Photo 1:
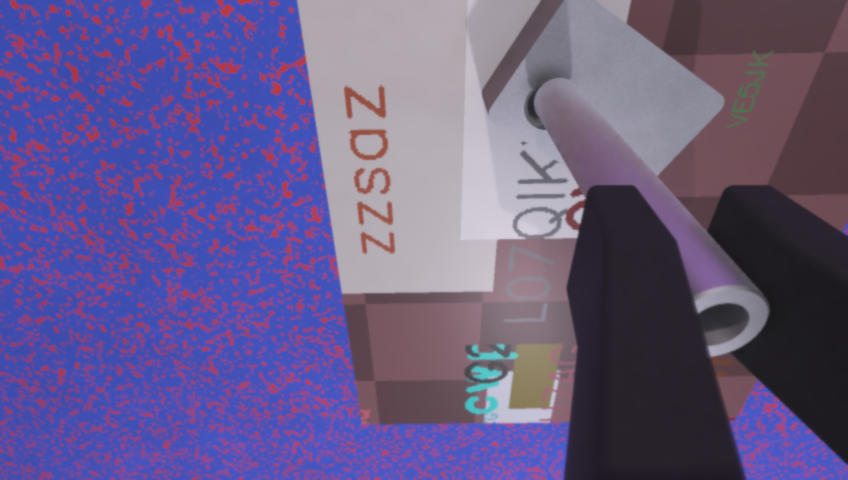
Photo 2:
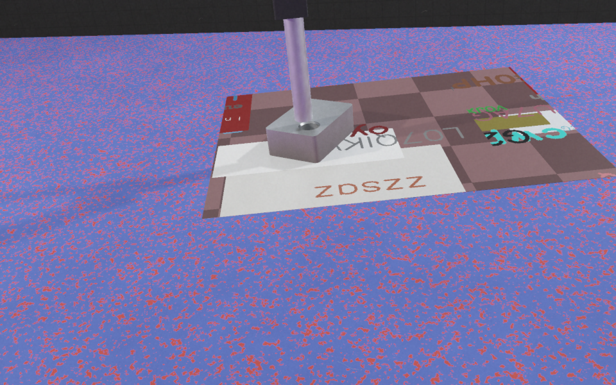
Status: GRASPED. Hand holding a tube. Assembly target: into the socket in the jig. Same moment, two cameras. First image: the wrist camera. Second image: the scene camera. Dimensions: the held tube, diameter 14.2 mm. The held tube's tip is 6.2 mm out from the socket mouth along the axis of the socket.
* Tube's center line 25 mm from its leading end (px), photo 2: [300, 88]

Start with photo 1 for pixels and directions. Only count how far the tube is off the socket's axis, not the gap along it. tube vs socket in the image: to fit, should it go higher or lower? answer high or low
low

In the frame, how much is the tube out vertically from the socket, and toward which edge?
4 mm, toward the top edge

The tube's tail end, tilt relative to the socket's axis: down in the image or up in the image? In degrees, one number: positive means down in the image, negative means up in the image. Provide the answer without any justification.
0
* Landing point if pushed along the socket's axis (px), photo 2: [304, 125]
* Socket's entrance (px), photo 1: [549, 105]
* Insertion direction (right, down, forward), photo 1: [0.00, -0.56, 0.83]
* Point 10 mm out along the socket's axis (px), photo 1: [556, 115]
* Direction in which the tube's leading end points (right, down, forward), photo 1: [0.00, -0.56, 0.83]
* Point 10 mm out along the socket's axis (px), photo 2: [308, 113]
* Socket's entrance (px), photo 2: [309, 125]
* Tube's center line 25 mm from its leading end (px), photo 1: [577, 129]
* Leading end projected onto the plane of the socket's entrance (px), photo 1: [552, 94]
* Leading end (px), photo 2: [303, 118]
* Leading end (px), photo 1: [556, 100]
